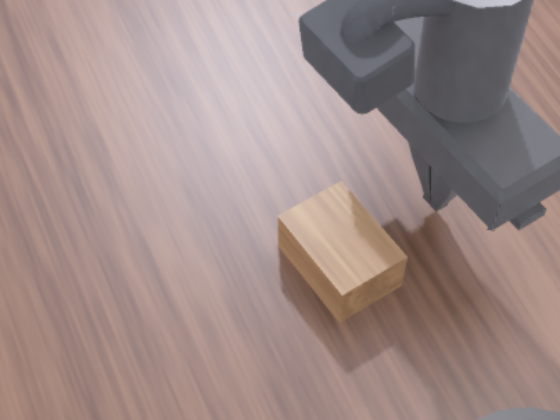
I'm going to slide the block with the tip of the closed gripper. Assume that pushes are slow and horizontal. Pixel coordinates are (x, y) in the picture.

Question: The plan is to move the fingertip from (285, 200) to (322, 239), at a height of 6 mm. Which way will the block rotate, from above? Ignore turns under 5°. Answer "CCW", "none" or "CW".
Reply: none
